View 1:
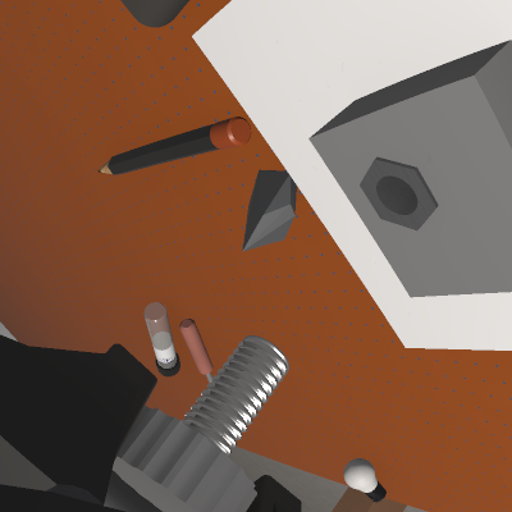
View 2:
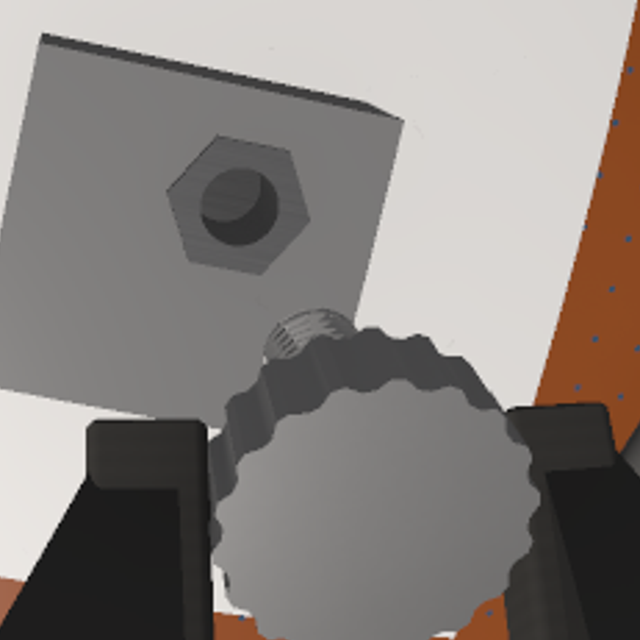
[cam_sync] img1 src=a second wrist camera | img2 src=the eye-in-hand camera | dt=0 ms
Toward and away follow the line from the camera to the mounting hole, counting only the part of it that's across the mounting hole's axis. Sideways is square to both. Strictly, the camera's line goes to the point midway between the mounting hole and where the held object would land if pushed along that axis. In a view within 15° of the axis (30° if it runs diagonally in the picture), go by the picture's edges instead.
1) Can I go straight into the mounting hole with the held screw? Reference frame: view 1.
Not yet. Swing the held screw's tail end 3° left and 5° to the far side, pivoting on its leading end. Move the held screw 1.0 mm left and 3.3 mm to the far side. Then slide it straight in.
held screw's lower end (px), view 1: (266, 353)
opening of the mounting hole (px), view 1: (396, 195)
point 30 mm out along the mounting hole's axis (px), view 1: (323, 279)
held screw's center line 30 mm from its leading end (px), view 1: (165, 492)
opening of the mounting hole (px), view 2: (239, 207)
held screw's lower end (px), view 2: (313, 354)
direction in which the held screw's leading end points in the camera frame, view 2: [0.00, -0.21, 0.98]
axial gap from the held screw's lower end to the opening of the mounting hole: 51.1 mm
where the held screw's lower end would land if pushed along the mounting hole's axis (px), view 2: (238, 232)
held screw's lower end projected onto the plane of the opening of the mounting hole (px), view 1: (406, 191)
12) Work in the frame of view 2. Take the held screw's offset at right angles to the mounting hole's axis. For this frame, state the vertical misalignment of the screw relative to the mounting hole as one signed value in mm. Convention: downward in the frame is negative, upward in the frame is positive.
-3.5 mm
